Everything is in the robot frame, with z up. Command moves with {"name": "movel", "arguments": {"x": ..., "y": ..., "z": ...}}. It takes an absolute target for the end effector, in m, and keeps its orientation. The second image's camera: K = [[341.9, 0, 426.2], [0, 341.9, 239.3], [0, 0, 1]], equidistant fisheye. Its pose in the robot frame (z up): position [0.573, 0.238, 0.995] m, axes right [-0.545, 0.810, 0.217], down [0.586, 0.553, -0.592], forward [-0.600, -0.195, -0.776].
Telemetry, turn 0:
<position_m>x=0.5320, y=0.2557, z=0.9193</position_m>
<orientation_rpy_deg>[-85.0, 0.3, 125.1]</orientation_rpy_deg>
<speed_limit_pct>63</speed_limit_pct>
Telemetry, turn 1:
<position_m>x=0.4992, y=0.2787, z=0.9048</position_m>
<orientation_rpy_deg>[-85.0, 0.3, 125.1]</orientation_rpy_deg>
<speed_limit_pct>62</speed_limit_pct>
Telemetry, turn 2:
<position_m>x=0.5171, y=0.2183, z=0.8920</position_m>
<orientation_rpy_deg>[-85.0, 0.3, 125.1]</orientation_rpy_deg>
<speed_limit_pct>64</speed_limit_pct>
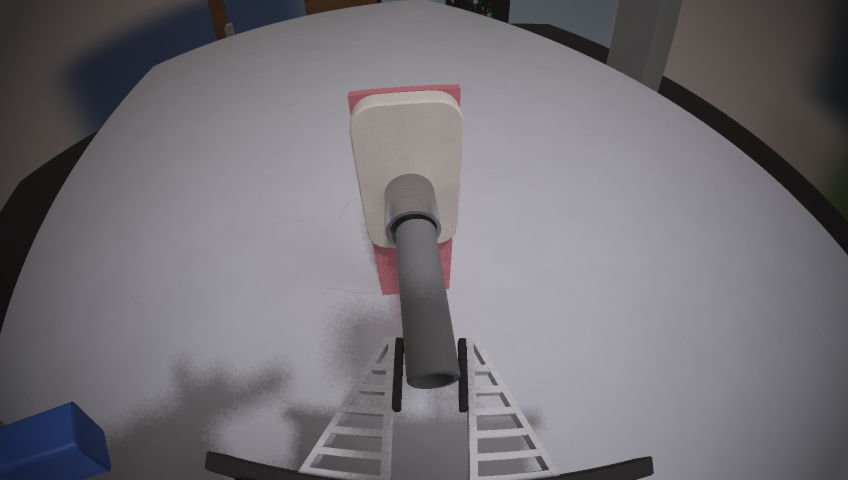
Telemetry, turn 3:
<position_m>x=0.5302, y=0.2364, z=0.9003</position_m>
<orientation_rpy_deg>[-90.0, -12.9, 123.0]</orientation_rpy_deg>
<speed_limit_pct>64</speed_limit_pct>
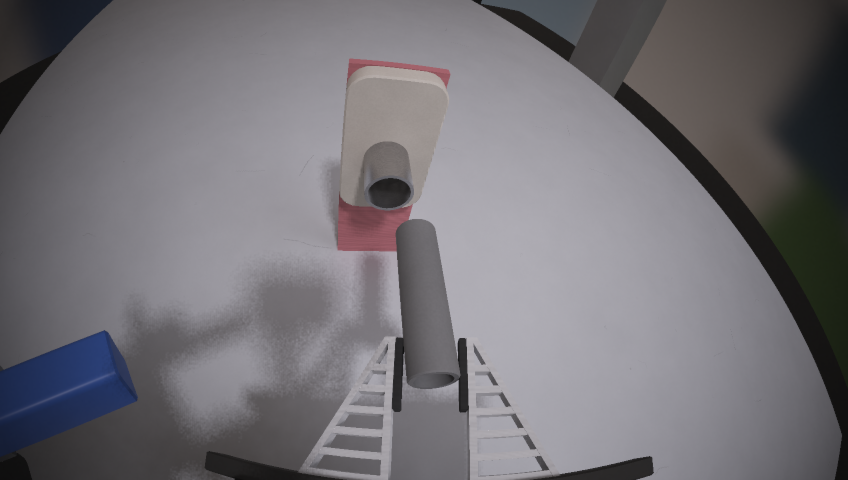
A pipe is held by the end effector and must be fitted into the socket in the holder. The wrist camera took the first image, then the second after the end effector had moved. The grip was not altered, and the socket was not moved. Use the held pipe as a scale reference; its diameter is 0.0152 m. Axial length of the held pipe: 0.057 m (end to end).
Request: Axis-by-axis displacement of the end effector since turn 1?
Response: x=0.0310, y=-0.0423, z=-0.0045

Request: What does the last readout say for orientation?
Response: [-90.0, -12.9, 123.0]

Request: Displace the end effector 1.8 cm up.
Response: {"name": "movel", "arguments": {"x": 0.5302, "y": 0.2364, "z": 0.9183}}
